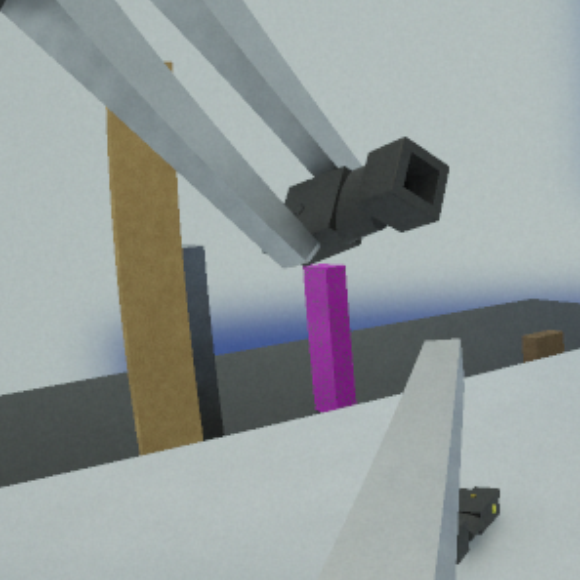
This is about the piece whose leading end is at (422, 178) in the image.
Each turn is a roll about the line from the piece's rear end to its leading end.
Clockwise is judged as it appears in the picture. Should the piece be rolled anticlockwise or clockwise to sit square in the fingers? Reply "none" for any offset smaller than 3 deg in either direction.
Clockwise

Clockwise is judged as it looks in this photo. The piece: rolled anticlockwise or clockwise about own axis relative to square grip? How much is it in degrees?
Anticlockwise, 21 deg

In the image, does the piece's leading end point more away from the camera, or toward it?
Toward

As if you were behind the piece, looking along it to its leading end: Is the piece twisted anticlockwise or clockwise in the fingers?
Clockwise
